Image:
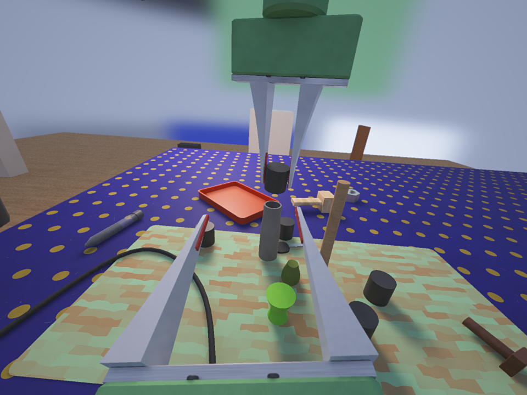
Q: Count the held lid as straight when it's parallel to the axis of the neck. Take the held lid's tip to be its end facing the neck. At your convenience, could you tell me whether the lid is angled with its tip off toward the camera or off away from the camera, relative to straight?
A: Away
